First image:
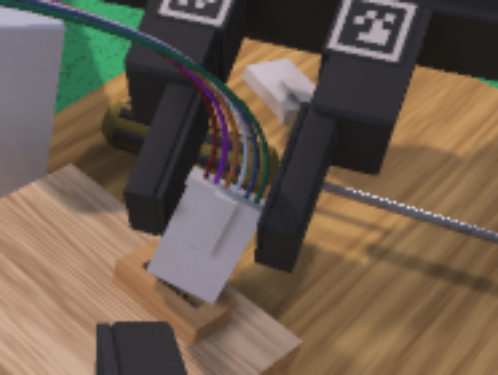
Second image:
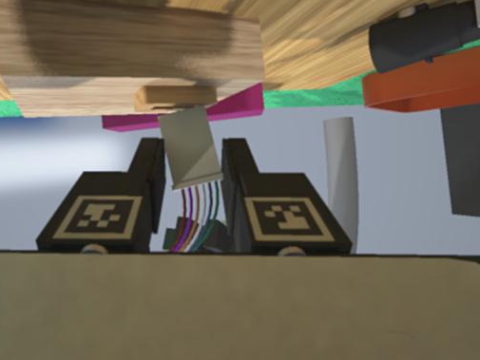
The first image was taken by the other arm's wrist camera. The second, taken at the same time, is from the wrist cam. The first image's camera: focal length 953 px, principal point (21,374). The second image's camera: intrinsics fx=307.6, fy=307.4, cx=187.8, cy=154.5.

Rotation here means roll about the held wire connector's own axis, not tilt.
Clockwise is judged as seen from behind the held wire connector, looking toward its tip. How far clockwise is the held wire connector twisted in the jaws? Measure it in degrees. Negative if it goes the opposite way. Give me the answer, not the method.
-2
